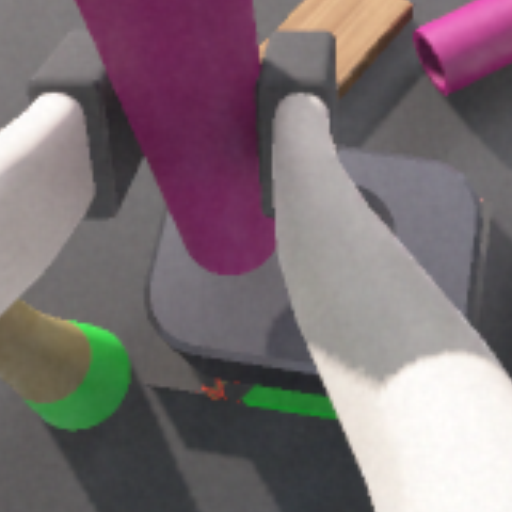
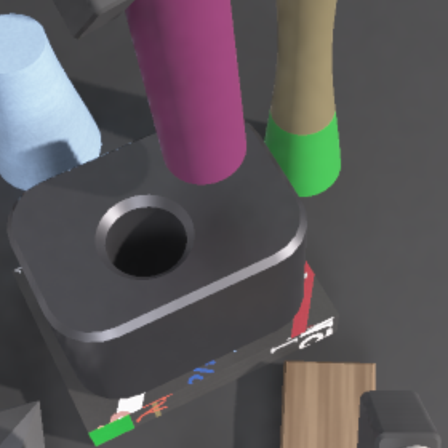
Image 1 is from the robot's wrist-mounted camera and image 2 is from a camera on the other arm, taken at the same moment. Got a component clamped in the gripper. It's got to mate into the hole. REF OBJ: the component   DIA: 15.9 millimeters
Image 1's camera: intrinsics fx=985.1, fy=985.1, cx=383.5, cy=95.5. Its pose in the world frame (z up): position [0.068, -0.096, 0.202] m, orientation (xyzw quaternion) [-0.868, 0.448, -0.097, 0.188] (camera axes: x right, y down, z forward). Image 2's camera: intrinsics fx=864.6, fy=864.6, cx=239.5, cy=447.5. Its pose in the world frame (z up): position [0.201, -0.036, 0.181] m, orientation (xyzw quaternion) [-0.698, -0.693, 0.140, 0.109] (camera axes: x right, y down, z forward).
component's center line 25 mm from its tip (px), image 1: (216, 172)
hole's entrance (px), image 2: (144, 236)
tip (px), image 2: (204, 148)
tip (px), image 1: (232, 227)
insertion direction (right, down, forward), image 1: [0.00, 0.41, 0.91]
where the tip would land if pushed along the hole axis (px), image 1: (241, 247)
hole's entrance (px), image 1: (339, 236)
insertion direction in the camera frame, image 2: [0.05, 0.35, 0.94]
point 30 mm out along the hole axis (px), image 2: (117, 131)
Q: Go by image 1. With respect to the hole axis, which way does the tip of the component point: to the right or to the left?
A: left
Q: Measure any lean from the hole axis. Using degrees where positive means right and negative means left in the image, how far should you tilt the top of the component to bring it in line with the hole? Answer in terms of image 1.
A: -3.2°
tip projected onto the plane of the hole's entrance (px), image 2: (209, 187)
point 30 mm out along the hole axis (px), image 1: (330, 177)
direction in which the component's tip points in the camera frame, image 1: [-0.05, 0.43, 0.90]
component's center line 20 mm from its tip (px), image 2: (190, 72)
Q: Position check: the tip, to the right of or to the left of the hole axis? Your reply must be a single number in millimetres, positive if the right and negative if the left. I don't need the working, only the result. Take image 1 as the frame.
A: -16.5
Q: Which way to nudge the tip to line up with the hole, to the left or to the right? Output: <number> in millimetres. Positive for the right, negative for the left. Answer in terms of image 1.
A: 16.5
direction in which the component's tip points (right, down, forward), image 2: [0.08, 0.30, 0.95]
